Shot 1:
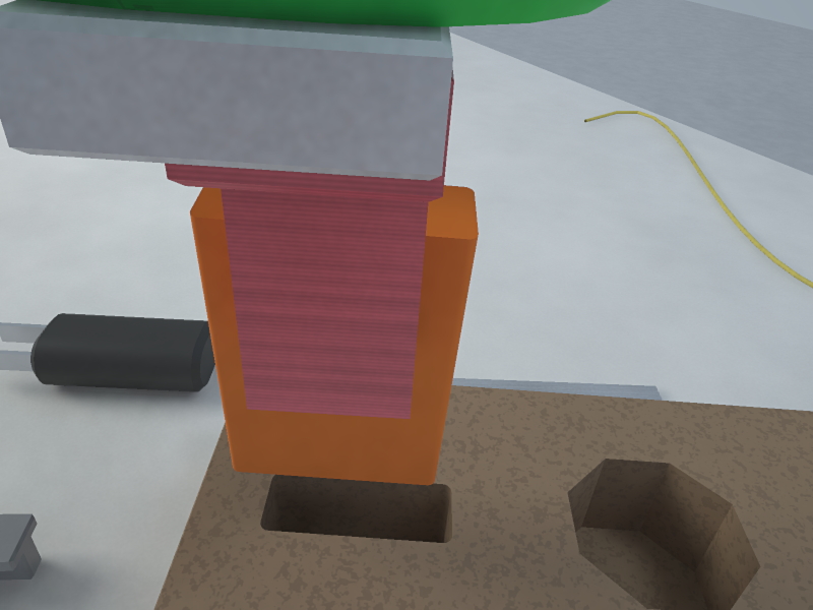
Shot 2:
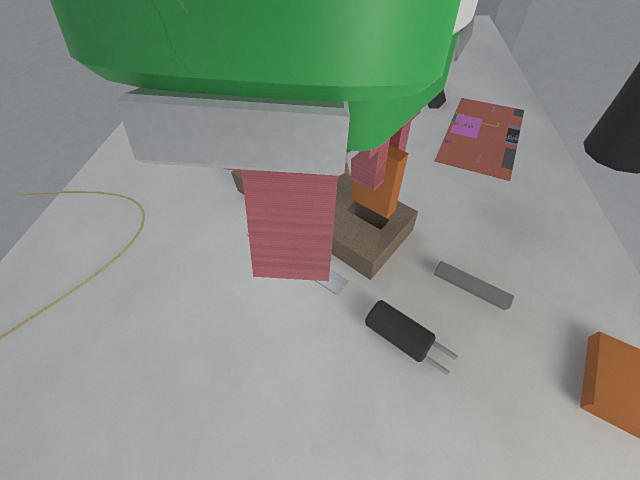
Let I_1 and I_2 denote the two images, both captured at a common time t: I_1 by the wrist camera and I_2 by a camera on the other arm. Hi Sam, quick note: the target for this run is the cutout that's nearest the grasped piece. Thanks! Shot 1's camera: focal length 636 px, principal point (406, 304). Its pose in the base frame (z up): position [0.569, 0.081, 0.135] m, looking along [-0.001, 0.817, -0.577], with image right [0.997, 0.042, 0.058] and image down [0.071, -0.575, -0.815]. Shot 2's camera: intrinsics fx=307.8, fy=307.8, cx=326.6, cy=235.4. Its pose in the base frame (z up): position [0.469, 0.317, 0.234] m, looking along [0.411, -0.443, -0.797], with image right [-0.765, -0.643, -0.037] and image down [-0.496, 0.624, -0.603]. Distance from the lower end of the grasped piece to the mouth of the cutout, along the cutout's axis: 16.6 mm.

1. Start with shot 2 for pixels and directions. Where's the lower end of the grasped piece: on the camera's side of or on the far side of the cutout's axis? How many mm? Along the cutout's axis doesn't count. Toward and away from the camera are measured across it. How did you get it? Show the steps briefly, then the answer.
Shot 2: lower end at (373, 204), cutout at (367, 214)
Shot 1: lower end at (337, 448), cutout at (359, 506)
Let g be the gap along the axis, d the offset away from shot 2's camera, and s the offset to the right in shot 2
s ≈ 3.7 mm
In shot 2 it looks 9.3 mm out along the axis: 0.66 g + 0.75 d - 0.01 s = 9.3
In shot 1 it looks 10.2 mm out along the axis: 0.6 g - 0.72 d - 0.35 s = 10.2
Solving: g = 16.6 mm, d = -2.1 mm
Answer: 2.1 mm to the camera's side
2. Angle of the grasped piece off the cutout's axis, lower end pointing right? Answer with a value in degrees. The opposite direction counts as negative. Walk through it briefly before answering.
Lower end at (373, 204)
10 mm back along its center line: (374, 195)
If it were straight, that would be at (374, 195)
The difference has a component of 0.3 px right
At about 1.25 px/mm, that's 0.3 / 1.25 = 0.2 mm
Its back end leans asin(0.2 / 10) = 1° that way, so its lower end points left
Answer: -1
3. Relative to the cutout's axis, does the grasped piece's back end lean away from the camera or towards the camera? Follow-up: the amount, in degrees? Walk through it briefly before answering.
If it were straight, the grasped piece would be seen about 43° from end-on
It's seen about 48° from end-on
Its back end leans 48 - 43 = 5° away from the camera, so its lower end points towards the camera
Answer: 5° away
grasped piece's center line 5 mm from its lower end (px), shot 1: (337, 431)
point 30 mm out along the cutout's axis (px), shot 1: (361, 397)
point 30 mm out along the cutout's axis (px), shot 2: (370, 190)
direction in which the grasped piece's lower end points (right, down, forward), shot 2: [0.00, 0.66, 0.75]
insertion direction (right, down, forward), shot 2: [0.04, 0.60, 0.80]
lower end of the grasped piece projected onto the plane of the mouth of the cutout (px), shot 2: (371, 217)
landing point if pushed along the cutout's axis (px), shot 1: (338, 504)
